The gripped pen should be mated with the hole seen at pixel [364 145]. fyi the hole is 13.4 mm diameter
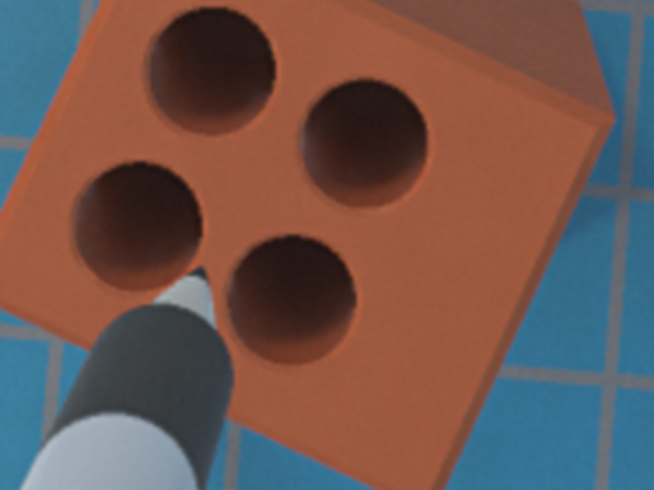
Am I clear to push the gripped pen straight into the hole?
Not yet. Shift the gripped pen 11.9 mm right. Then guide it straight in.
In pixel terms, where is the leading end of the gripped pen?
(200, 273)
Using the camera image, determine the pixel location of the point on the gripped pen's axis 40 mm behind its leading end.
(124, 467)
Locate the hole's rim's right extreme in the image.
(429, 145)
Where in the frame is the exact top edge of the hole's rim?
(365, 80)
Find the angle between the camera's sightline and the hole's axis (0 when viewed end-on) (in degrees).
14.3°
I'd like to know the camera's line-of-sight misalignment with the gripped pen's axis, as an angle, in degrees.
18.4°
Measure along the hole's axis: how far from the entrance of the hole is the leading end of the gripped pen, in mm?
Unclear from nearly end-on: probably 37 to 61 mm. A look from the side would help.
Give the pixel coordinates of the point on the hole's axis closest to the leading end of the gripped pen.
(342, 274)
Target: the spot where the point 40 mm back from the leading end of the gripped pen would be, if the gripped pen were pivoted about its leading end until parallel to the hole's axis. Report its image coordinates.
(124, 467)
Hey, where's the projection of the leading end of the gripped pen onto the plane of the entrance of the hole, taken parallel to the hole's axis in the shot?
(250, 144)
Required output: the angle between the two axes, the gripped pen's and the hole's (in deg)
0.0°
